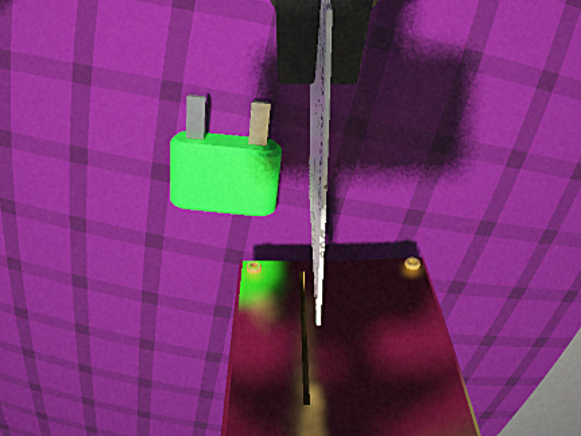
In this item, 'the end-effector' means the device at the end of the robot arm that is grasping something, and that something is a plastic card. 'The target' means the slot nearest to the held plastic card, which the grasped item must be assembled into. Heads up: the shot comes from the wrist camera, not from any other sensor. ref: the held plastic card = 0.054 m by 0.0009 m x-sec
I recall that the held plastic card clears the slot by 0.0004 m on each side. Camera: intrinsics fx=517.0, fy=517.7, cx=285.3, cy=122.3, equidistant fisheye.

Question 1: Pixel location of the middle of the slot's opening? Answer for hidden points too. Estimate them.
(304, 330)
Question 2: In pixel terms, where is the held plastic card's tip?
(314, 251)
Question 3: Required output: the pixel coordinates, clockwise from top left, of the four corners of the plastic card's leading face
(309, 194), (312, 194), (319, 321), (316, 321)
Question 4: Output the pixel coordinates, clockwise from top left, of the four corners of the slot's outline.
(299, 273), (304, 273), (310, 403), (303, 403)
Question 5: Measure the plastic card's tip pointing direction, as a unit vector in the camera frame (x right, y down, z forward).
[0.02, 0.83, 0.56]
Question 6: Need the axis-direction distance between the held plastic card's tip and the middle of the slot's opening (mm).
19 mm
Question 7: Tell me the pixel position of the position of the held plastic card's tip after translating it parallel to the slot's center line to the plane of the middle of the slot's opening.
(312, 295)
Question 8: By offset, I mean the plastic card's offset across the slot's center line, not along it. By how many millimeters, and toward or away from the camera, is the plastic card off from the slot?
15 mm away from the camera.
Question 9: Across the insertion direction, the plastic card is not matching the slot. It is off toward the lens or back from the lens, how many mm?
Back from the lens, 15 mm.
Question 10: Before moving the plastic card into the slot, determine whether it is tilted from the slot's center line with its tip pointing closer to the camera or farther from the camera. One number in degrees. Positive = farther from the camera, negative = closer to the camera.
9.8
